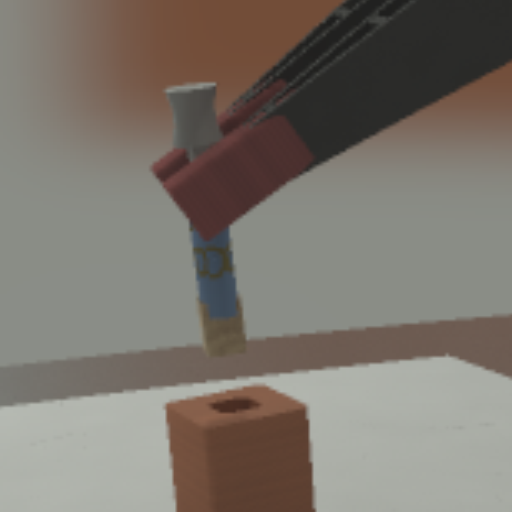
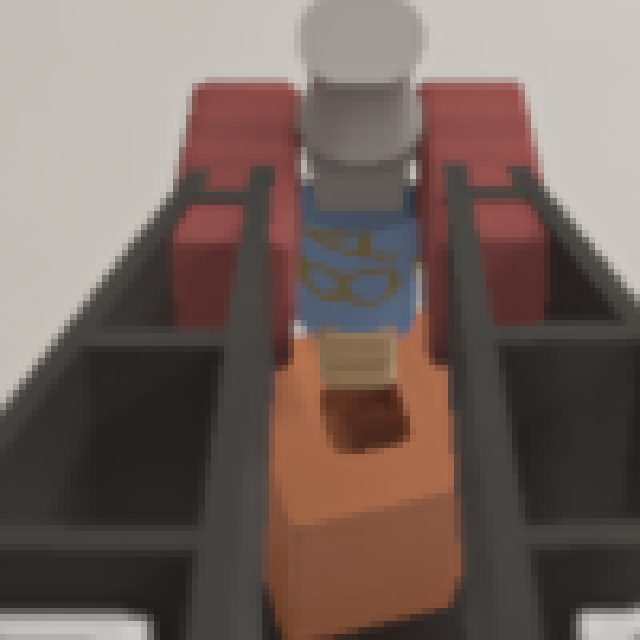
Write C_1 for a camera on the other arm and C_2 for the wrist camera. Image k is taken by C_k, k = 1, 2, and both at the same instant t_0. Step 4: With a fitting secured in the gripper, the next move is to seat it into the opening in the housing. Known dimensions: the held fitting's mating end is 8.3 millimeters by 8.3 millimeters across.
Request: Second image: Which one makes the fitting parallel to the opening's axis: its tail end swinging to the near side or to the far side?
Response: near side
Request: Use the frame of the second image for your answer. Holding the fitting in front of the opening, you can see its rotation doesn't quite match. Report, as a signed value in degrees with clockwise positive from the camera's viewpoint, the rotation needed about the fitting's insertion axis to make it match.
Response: -15 degrees
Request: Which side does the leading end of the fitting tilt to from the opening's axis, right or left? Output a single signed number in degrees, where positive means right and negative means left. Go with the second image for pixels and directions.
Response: 3
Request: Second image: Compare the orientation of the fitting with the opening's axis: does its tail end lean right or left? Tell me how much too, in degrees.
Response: left, 3 degrees
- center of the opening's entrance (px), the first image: (234, 405)
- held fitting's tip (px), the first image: (225, 350)
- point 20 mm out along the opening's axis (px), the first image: (226, 311)
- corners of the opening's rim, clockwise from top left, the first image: (205, 404), (246, 396), (265, 405), (223, 414)
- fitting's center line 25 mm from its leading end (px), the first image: (209, 231)
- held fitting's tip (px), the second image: (357, 355)
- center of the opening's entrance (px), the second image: (364, 413)
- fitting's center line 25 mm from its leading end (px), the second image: (358, 227)
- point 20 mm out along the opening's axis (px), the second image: (374, 330)
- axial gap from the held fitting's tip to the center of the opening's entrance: 12.3 mm
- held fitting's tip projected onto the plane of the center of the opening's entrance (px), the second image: (351, 404)
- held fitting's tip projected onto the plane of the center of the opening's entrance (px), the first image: (230, 407)
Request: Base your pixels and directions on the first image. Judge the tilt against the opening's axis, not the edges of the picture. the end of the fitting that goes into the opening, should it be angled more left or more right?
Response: left
